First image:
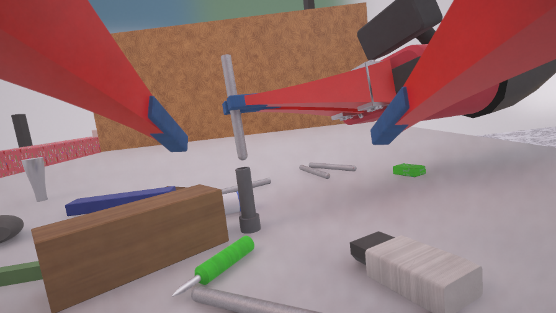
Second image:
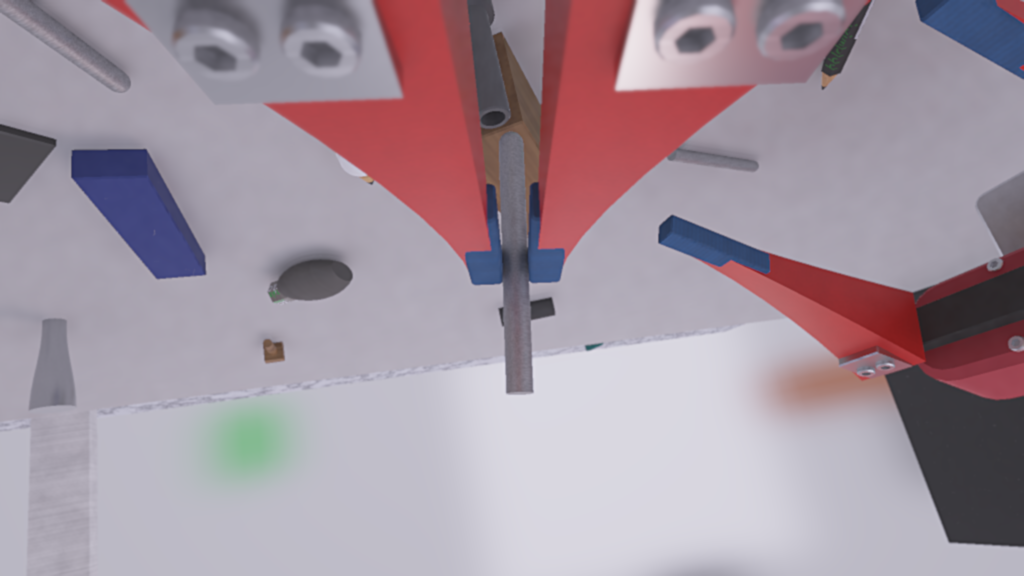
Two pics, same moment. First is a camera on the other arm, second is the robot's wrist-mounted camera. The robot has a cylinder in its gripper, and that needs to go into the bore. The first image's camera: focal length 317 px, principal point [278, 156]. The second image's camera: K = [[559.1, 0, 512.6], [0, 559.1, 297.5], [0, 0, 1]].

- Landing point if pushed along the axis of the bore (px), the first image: [244, 168]
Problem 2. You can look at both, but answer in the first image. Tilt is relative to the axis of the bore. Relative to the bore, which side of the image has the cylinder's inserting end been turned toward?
Right
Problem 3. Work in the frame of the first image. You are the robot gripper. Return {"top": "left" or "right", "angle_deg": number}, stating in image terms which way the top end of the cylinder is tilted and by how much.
{"top": "left", "angle_deg": 2.0}
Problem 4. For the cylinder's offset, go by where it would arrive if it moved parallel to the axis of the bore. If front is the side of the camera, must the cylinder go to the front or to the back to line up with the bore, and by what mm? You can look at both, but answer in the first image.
To the back, 3 mm.
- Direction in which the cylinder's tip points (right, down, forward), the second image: [-0.03, -0.96, 0.28]
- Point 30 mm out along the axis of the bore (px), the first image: [236, 122]
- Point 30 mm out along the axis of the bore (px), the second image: [515, 220]
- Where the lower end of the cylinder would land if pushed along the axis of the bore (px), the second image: [506, 115]
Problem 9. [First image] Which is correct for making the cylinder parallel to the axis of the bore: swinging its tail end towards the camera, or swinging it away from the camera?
Towards
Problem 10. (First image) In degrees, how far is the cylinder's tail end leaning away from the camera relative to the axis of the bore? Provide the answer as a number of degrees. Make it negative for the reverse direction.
9.5
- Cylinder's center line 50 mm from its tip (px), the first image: [230, 84]
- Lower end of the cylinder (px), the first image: [243, 160]
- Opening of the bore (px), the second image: [493, 118]
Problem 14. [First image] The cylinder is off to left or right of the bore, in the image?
Right
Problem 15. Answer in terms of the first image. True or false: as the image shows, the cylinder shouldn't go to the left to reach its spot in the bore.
False
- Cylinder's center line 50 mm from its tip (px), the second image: [517, 316]
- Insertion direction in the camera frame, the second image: [-0.20, -0.94, 0.26]
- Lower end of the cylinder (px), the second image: [510, 133]
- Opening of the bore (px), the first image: [242, 168]
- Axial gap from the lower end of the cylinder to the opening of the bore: 6 mm
